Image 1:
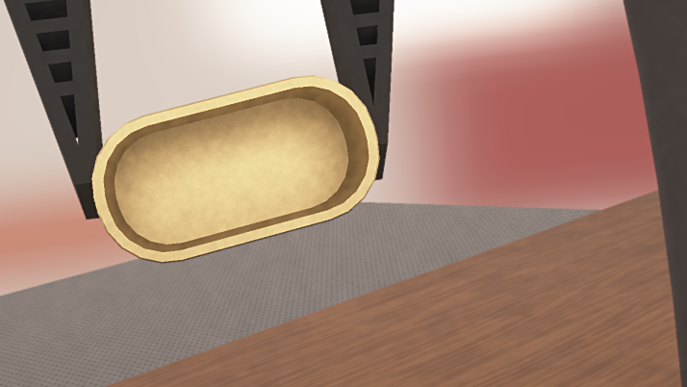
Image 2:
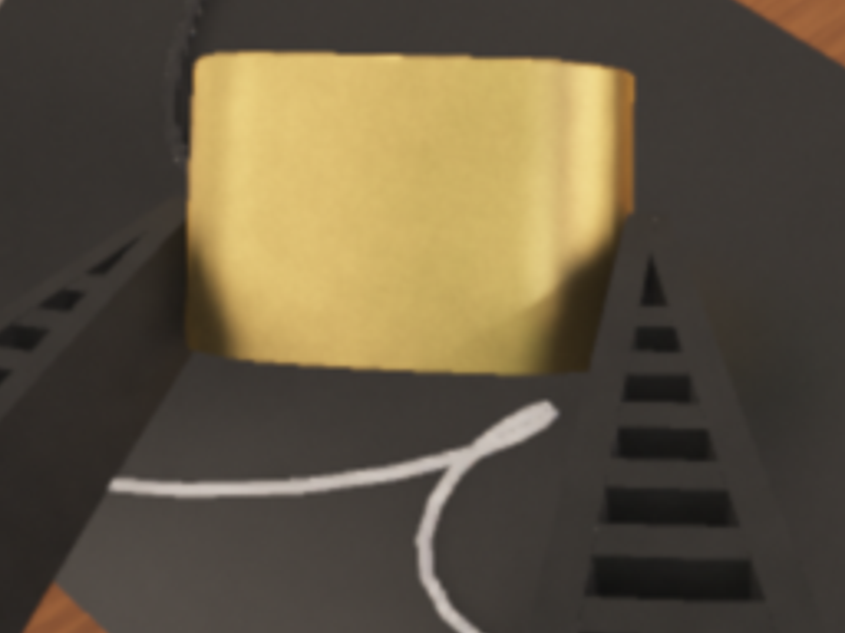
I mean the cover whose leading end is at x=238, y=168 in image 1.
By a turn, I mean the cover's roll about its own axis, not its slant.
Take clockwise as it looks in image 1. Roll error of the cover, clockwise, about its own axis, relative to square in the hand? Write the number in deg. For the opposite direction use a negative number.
-7
